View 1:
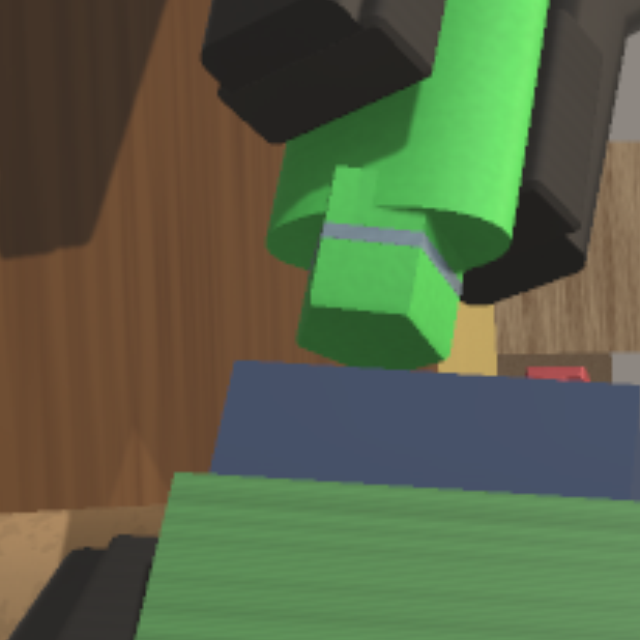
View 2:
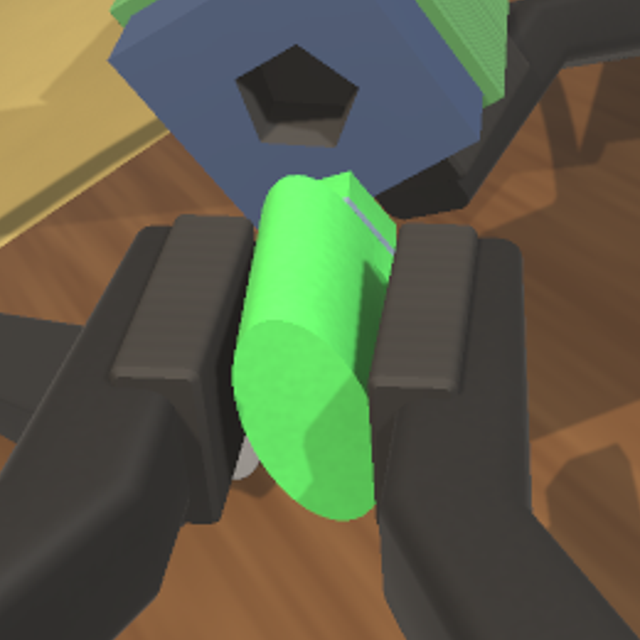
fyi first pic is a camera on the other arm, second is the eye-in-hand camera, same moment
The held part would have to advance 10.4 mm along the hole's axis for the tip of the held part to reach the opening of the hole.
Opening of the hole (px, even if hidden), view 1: [458, 474]
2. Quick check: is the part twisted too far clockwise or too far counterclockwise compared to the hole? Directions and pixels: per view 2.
clockwise
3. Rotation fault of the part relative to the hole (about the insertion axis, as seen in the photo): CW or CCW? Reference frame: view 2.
CW
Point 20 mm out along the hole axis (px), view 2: [262, 223]
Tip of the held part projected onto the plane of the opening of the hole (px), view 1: [344, 468]
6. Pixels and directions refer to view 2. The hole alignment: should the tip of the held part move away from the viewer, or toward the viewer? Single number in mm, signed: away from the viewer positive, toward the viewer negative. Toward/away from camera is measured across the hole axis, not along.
-5.2
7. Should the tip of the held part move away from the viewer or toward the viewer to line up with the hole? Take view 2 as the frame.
Toward
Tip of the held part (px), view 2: [331, 222]
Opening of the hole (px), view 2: [297, 101]
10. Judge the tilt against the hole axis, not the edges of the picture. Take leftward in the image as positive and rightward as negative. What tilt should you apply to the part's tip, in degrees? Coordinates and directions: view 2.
-2.9°
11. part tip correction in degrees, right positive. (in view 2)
2.9
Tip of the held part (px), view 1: [368, 342]
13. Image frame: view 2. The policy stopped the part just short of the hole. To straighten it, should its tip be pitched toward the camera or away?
Its tip should be pitched toward the camera.
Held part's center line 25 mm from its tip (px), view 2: [314, 389]
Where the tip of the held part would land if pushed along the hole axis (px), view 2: [345, 161]
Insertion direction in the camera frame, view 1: [-0.06, 0.88, -0.47]
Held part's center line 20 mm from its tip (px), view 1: [412, 104]
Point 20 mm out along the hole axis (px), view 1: [494, 238]
